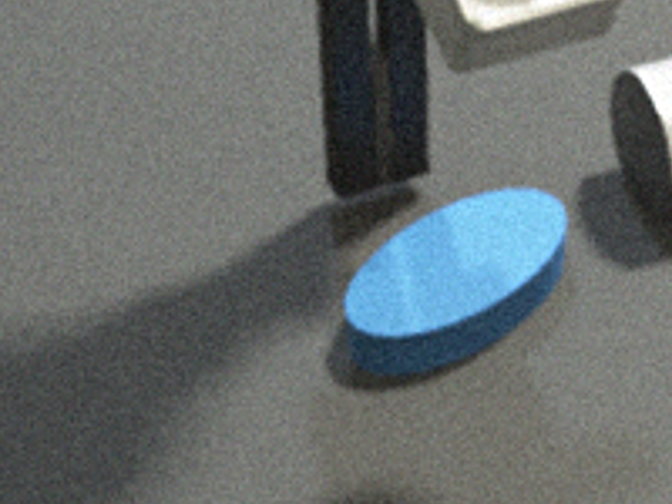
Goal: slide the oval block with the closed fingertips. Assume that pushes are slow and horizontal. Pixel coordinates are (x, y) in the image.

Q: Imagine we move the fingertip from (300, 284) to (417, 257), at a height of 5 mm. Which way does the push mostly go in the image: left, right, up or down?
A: right

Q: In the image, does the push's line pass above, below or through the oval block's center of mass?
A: Above it

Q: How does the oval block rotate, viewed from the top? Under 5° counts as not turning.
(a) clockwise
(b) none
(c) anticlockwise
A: a
